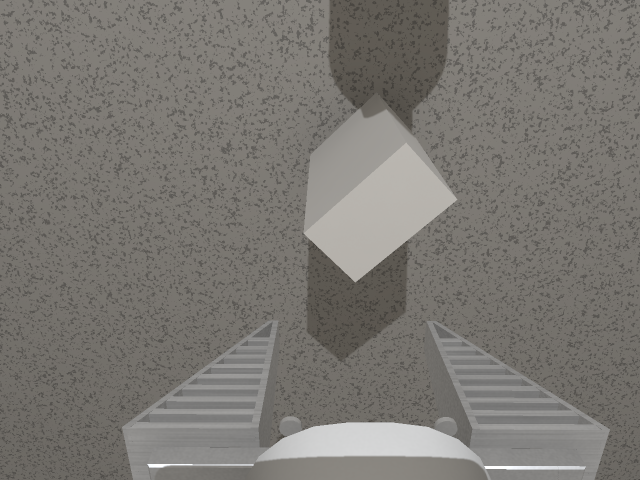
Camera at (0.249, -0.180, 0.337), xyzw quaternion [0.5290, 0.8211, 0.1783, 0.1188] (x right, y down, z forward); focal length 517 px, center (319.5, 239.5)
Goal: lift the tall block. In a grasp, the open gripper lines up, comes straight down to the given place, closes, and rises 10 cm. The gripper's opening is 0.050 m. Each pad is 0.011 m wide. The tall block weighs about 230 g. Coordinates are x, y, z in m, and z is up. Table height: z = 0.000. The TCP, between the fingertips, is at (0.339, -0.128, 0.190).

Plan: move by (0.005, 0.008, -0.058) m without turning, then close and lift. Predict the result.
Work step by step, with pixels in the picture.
Open fingertips: (302, 273) and (412, 274)
Their height above the table: 0.132 m
Way in: clear.
Between the pads: nothing. They close 0.002 m short of it.
Answer: The fingers miss it, and close on air.
